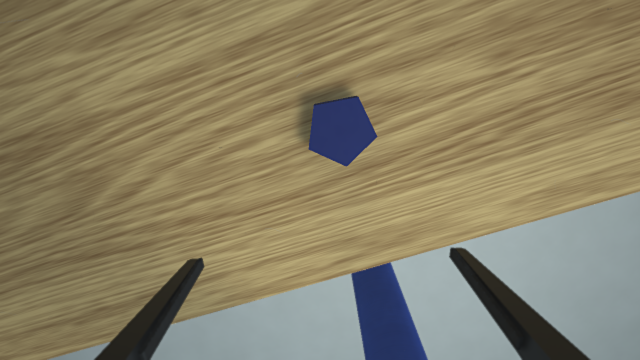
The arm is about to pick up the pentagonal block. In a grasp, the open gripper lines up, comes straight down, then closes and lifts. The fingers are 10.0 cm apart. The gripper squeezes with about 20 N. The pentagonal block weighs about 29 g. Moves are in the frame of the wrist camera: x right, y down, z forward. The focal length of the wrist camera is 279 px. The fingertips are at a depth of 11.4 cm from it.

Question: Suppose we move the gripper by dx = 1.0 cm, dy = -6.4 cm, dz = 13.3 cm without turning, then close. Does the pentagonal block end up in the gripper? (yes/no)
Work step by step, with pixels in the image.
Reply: Open fingertips: (277, 144) and (391, 139)
Their height above the table: 0.5 cm
Way in: clear.
The fingers overlap it by 0.9 cm from their tips.
Width at the pads: 5.3 cm
Once gripped, the pads press on it about 20° from head-on.
Weight: about 29 g
Center of mass: (340, 130), 1.1 cm horizontally from the middle of where it's gripped
The pads can hold that.
Answer: yes
